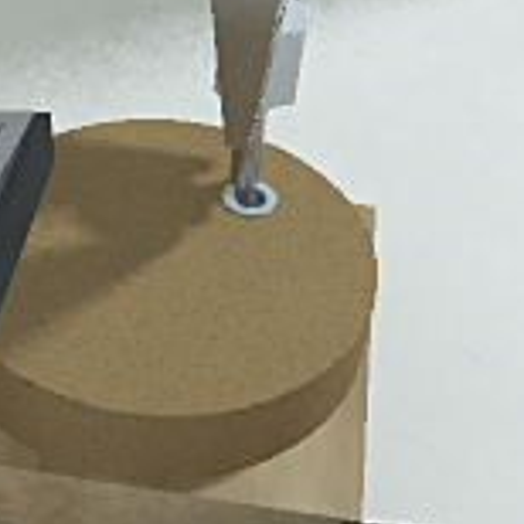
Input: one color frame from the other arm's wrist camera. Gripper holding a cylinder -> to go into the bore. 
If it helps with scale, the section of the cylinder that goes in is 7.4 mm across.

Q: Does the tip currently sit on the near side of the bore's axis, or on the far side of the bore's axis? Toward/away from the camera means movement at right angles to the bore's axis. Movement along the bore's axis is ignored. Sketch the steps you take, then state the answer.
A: Tip at (243, 182), bore at (250, 197)
Gap along the axis ≈ 0.2 mm
Pushed straight in, it lands at (243, 183)
Its miss has a component of 12.9 px to the far side
Scale that way ≈ 2.55 px/mm
Offset = 12.9 / 2.55 = 5.1 mm
Answer: Far side

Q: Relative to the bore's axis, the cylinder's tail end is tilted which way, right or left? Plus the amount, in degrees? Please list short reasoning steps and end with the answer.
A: Tip at (243, 182)
10 mm back along its center line: (247, 151)
If it were straight, that would be at (247, 151)
The difference has a component of 0.0 px left
At about 4.08 px/mm, that's 0.0 / 4.08 = 0.0 mm
Its tail end leans asin(0.0 / 10) = 0° that way
Answer: 0°

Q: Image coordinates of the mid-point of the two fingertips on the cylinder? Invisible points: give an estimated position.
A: (252, 109)

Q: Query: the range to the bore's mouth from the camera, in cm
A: 30.0 cm

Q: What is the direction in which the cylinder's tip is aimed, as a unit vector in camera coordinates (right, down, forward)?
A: [-0.13, 0.82, 0.56]

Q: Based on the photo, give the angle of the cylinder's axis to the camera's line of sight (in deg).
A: 51°

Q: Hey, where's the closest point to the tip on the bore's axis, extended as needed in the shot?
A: (250, 196)
